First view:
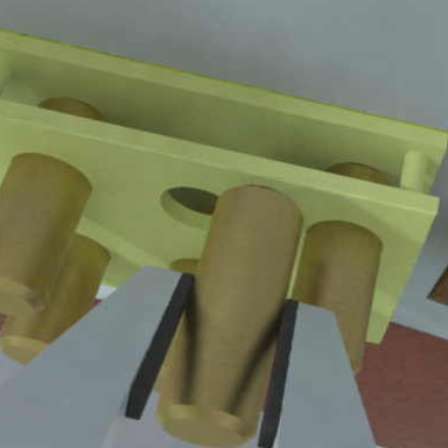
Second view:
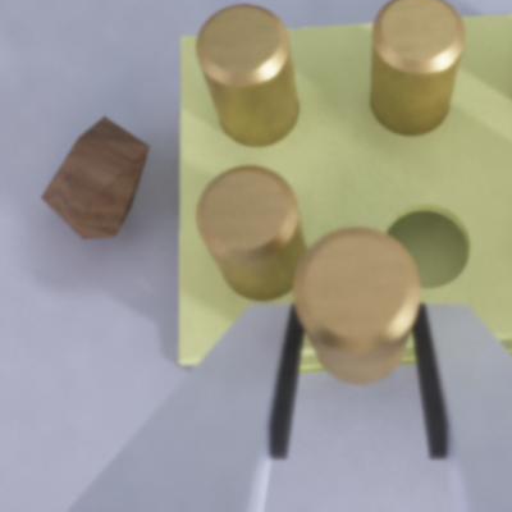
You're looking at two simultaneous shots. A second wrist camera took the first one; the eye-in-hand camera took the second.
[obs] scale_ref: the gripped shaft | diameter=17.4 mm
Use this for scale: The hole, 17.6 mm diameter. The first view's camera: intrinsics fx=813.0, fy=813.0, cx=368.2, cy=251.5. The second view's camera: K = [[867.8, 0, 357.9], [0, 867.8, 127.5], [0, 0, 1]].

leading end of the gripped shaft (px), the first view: x=262, y=205
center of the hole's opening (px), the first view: x=199, y=209
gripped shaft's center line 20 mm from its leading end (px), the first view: x=239, y=293
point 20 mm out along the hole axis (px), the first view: x=174, y=289
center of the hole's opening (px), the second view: x=426, y=245
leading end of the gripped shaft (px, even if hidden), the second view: x=359, y=337
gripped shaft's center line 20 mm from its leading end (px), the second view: x=358, y=319
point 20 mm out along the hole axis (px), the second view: x=434, y=214
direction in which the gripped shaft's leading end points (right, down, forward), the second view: [0.01, 0.37, 0.93]
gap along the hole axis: 6.4 mm
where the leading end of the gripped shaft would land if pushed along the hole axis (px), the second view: x=359, y=343
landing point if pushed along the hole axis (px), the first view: x=269, y=179

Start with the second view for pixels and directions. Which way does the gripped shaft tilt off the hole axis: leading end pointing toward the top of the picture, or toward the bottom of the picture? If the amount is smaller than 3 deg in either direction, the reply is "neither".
neither

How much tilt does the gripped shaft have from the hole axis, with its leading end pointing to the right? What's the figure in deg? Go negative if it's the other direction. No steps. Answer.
1

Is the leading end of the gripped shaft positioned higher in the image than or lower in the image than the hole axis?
lower
